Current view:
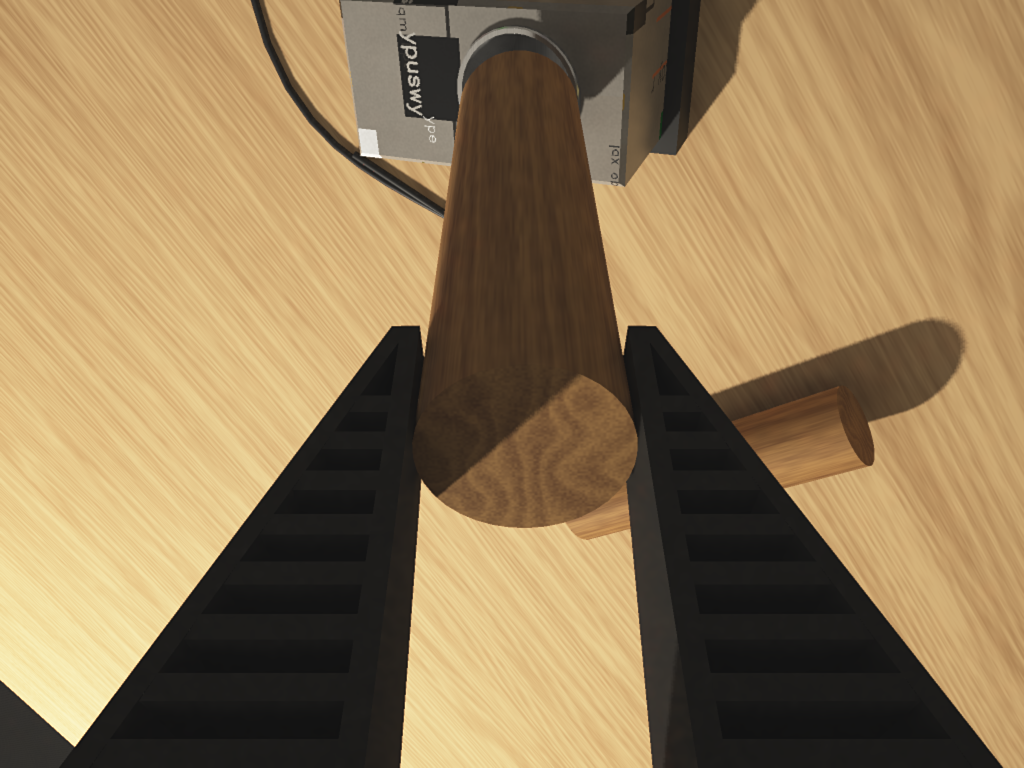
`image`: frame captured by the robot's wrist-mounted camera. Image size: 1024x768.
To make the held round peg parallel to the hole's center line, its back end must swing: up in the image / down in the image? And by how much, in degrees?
Up, 3 degrees
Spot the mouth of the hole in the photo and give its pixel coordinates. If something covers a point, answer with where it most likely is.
(516, 97)
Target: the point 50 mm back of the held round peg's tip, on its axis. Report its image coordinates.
(520, 197)
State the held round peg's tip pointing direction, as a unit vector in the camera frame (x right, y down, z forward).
[0.00, -0.63, 0.78]
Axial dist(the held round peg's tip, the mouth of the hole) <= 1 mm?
No
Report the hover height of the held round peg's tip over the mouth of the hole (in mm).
12.2 mm
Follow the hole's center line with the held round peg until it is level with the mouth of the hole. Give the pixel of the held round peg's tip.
(535, 98)
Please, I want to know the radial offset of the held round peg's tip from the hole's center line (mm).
5.5 mm
